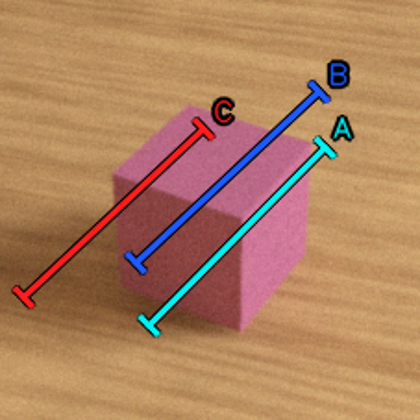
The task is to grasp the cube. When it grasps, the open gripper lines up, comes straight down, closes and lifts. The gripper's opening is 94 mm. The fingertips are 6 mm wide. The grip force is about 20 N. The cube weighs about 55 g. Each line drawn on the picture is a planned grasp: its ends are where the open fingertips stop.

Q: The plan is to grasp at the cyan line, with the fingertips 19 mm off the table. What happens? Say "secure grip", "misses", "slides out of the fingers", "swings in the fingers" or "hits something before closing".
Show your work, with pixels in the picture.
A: Open fingertips: (149, 325) and (325, 147)
Way in: clear.
The fingers overlap it by 20 mm from their tips.
Width at the pads: 39 mm
Once gripped, the pads press on it head-on.
Weight: about 55 g
Center of mass: (214, 216), 10 mm horizontally from the middle of where it's gripped
The pads can hold that.
Answer: secure grip
